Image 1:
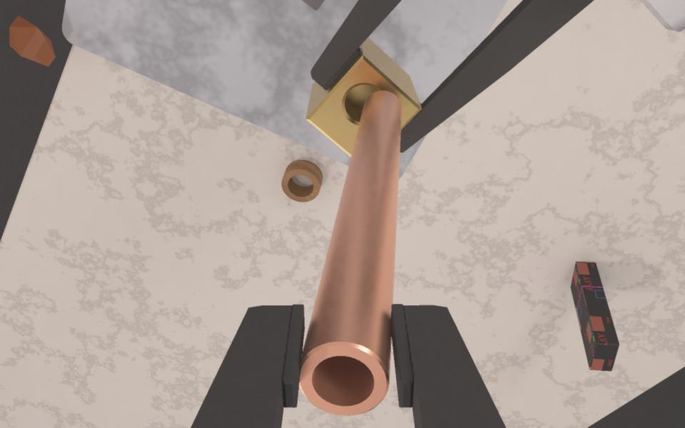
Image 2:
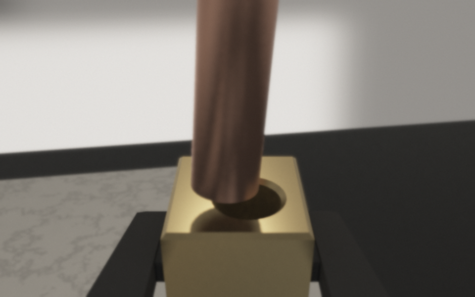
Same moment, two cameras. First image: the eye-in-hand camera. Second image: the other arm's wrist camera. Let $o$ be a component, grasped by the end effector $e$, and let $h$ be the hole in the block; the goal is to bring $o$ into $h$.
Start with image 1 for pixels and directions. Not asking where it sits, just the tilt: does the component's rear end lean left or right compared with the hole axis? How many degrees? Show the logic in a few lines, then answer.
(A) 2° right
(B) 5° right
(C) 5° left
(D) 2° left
Tip at (382, 109)
50 mm back along its center line: (374, 165)
If it were straight, that would be at (393, 168)
The difference has a component of 18.3 px left
At about 4.2 px/mm, that's 18.3 / 4.2 = 4.4 mm
Its rear end leans asin(4.4 / 50) = 5° that way, so its tip points right
So: C

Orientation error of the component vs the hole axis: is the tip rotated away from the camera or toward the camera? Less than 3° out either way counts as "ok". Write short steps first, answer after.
Tip at (382, 109)
50 mm back along its center line: (374, 165)
If it were straight, that would be at (393, 168)
The difference has a component of 4.5 px toward the camera
At about 3.91 px/mm, that's 4.5 / 3.91 = 1.2 mm
Its rear end leans asin(1.2 / 50) = 1° that way, so its tip points away from the camera
So: ok

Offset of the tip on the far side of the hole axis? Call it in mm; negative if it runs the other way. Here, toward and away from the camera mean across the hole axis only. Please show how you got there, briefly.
Image 1: tip at (382, 109), hole at (363, 104)
Image 2: tip at (224, 184), hole at (248, 196)
Let g be the gap along the axis, d the offset away from image 1's camera, and s the offset to the right in image 1
s ≈ 5.6 mm
In image 1 it looks 2.0 mm out along the axis: 0.27 g + 0.96 d - 0.05 s = 2.0
In image 2 it looks 2.0 mm out along the axis: 0.82 g + 0.35 d - 0.45 s = 2.0
Solving: g = 5.1 mm, d = 0.9 mm
So: 0.9

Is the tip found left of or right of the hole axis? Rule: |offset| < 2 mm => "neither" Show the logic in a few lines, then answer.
Tip at (382, 109), hole at (363, 104)
Gap along the axis ≈ 5.0 mm
Pushed straight in, it lands at (381, 104)
Its miss has a component of 17.7 px right
Scale that way ≈ 3.17 px/mm
Offset = 17.7 / 3.17 = 5.6 mm
So: Right

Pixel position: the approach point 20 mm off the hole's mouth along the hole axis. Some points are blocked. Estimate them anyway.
(365, 123)

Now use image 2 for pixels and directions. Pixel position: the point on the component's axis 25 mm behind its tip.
(235, 39)

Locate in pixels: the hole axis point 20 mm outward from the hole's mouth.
(250, 96)

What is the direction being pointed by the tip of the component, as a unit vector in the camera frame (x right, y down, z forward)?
[-0.07, 0.90, 0.43]

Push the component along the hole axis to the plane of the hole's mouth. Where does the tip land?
(225, 208)

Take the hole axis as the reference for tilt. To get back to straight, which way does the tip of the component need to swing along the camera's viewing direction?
Away from the camera

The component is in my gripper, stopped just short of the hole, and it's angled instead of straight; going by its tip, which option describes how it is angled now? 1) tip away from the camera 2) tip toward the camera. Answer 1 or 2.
2
